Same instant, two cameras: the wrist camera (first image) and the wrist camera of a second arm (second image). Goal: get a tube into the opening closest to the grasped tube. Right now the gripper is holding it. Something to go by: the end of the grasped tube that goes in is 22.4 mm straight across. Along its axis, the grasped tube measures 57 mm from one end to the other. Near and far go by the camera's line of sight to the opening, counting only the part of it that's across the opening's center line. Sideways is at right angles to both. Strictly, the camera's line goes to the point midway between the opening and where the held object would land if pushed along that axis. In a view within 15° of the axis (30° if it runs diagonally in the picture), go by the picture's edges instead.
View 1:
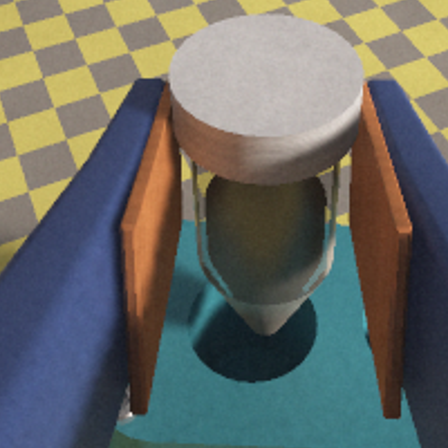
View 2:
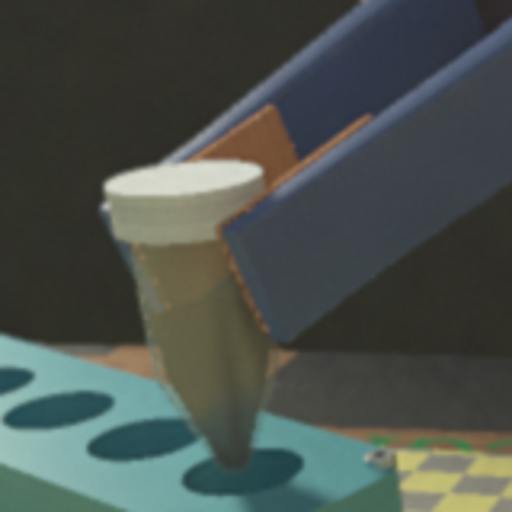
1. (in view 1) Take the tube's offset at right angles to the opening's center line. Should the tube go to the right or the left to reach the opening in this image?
The left
